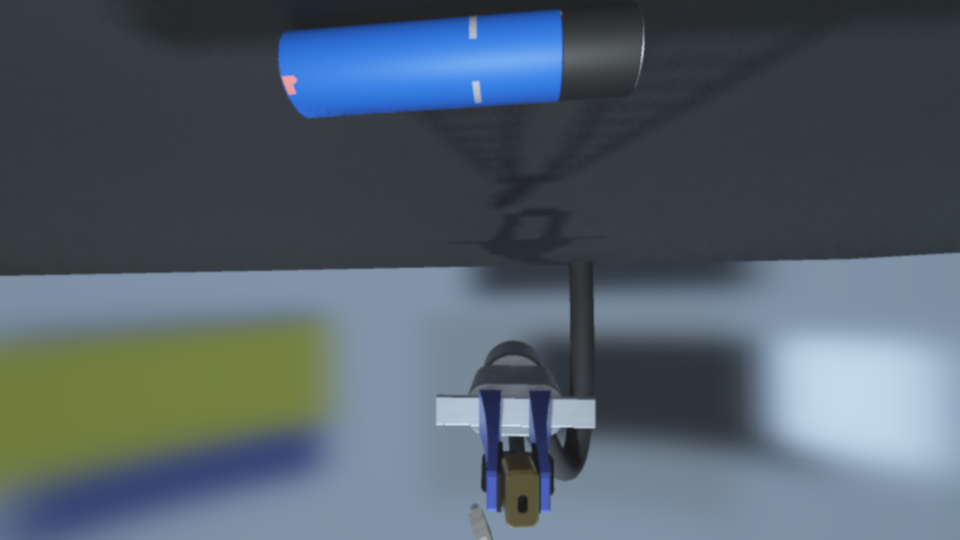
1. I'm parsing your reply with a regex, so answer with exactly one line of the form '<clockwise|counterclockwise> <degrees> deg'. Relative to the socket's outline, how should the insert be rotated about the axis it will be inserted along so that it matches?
clockwise 22 deg

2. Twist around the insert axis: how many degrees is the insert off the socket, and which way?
22°, counterclockwise

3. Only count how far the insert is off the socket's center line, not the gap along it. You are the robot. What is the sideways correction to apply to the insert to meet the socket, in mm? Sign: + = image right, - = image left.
+19.1 mm

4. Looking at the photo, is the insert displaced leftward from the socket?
Yes

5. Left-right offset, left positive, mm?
19.1 mm

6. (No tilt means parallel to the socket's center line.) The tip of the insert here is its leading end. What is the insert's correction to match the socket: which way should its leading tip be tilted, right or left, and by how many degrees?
Right, 6 degrees

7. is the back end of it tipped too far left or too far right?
right
